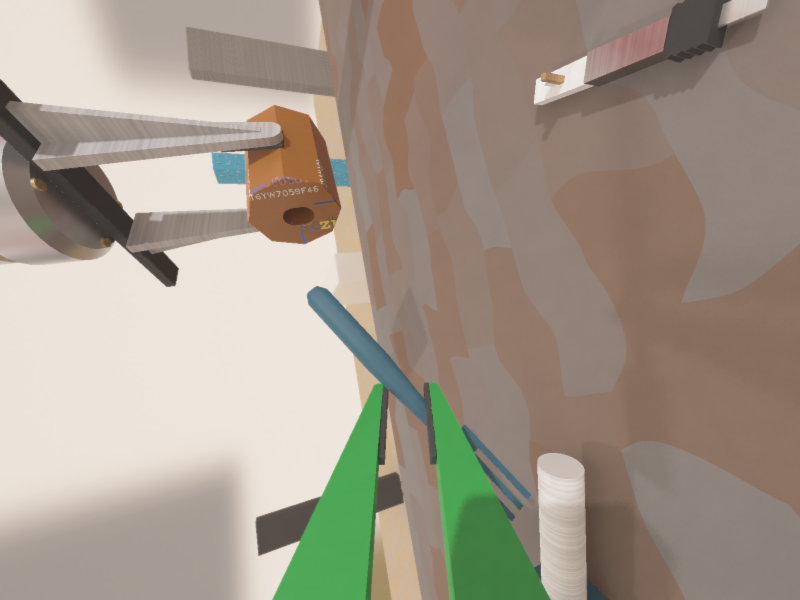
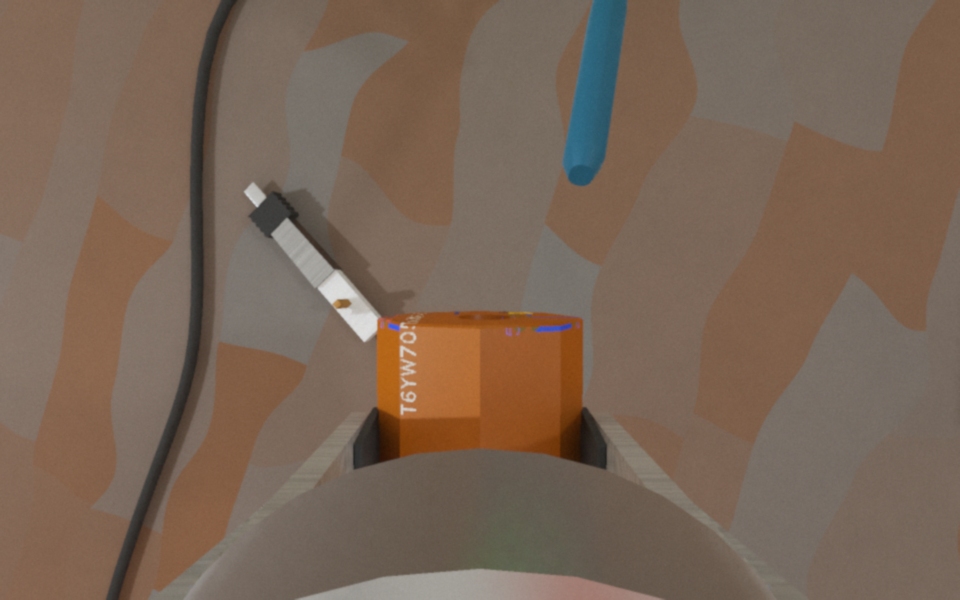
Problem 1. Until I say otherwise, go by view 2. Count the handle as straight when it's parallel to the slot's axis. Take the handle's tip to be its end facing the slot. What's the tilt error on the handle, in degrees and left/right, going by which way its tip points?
9° left
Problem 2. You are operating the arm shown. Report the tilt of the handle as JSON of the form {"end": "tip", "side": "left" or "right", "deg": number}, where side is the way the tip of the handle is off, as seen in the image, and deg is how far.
{"end": "tip", "side": "left", "deg": 9}
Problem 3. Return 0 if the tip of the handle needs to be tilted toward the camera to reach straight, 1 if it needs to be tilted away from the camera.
1
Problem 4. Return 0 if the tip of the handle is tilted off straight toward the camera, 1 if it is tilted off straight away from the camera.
0
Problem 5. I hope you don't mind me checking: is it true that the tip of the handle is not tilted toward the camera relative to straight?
No
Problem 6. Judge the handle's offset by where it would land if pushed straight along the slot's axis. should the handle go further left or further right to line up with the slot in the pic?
further left
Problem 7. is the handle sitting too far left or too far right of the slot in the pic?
too far right
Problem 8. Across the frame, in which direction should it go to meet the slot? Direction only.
left
